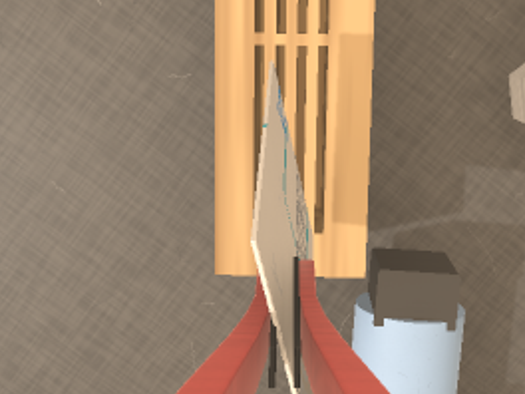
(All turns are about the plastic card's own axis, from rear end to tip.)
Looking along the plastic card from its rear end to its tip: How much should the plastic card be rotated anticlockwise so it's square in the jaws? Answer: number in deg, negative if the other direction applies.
-13
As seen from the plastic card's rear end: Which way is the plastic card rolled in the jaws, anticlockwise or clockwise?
Anticlockwise
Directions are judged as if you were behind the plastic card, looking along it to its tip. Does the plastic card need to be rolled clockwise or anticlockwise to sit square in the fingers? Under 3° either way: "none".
Clockwise
